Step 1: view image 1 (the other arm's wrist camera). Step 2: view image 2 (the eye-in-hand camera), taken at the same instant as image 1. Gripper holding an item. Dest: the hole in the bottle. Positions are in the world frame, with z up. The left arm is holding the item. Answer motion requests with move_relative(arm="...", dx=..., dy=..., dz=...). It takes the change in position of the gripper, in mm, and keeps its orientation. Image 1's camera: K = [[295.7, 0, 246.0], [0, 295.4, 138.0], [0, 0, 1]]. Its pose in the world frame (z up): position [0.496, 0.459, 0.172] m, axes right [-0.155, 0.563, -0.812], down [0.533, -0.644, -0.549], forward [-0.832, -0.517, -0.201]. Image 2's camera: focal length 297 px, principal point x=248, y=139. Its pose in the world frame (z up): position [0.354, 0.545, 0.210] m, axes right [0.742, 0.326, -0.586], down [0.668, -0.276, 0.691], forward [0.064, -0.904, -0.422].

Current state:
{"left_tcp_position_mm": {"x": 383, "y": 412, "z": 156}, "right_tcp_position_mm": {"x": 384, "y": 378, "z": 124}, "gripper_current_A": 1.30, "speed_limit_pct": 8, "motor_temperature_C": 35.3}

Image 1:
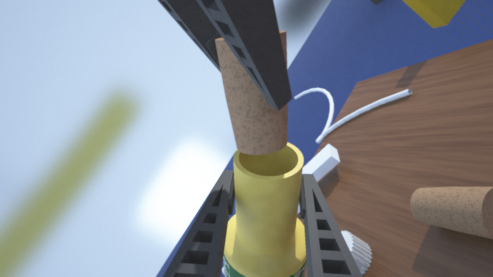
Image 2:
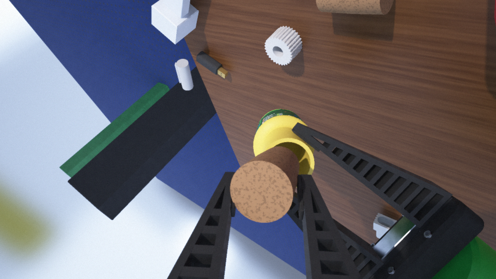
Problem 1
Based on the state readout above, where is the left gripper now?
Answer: {"x": 383, "y": 412, "z": 156}
